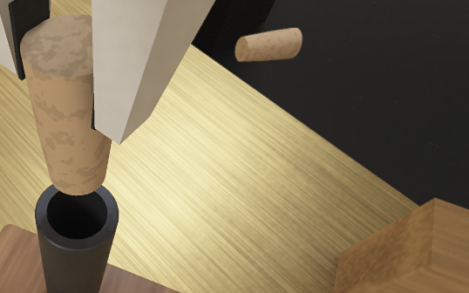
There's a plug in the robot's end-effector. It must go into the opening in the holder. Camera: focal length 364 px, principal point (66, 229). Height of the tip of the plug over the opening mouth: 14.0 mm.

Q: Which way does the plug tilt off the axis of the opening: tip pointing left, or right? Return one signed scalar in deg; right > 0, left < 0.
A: 4
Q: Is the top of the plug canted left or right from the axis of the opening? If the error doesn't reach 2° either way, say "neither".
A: left
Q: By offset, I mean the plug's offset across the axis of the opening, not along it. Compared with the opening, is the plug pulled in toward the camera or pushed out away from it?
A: Pushed out
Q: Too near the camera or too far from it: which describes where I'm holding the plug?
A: Too far from it.
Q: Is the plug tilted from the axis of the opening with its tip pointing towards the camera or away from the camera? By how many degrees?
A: towards, 4°
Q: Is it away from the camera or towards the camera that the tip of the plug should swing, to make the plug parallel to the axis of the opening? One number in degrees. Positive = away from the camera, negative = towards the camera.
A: 4
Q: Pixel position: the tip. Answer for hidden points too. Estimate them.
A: (77, 172)
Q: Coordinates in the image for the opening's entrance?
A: (76, 211)
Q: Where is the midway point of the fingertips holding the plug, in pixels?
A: (70, 92)
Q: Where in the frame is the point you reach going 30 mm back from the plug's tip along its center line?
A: (72, 63)
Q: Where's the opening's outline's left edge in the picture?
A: (46, 210)
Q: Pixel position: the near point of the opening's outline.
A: (75, 239)
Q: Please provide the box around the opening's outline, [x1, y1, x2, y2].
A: [46, 186, 107, 239]
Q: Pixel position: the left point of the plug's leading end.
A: (49, 172)
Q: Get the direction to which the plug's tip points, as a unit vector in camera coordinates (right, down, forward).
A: [0.06, 0.51, 0.86]
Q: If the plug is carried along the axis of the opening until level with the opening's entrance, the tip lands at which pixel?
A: (76, 201)
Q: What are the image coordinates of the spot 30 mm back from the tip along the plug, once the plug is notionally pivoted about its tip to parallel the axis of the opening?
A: (82, 71)
